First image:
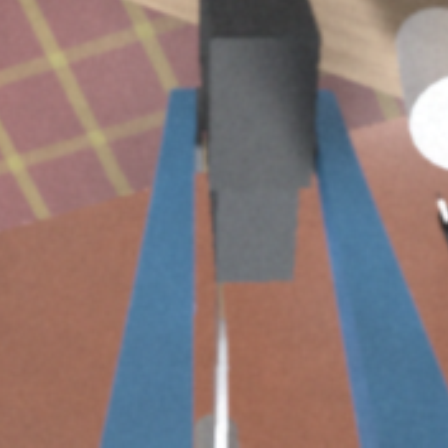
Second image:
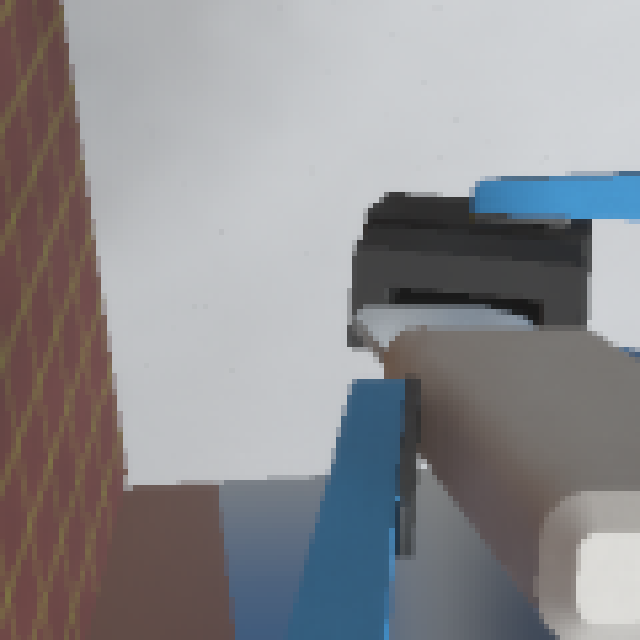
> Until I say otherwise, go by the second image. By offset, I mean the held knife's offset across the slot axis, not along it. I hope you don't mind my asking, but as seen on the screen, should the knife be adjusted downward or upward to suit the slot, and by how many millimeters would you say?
Downward, 4.3 mm
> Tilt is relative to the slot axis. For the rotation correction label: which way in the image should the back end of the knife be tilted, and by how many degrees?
Left, 17°
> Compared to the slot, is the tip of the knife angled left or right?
Left.
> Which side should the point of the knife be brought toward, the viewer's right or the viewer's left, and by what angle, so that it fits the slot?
The viewer's right, 17°
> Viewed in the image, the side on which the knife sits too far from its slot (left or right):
Left
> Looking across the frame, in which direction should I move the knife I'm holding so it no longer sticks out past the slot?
To the right.
